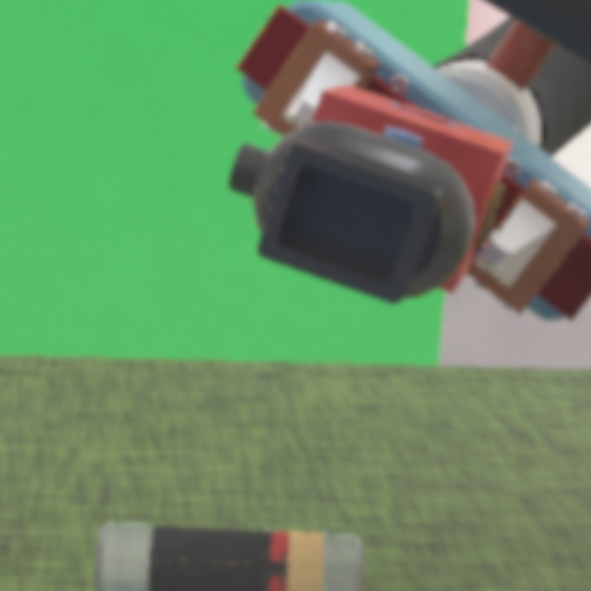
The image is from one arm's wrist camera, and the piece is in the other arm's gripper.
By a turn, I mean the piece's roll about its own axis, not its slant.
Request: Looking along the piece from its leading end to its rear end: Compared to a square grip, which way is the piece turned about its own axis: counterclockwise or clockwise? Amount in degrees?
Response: Counterclockwise, 18°
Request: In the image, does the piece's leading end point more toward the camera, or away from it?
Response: Toward
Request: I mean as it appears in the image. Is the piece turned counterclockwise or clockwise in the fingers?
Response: Counterclockwise
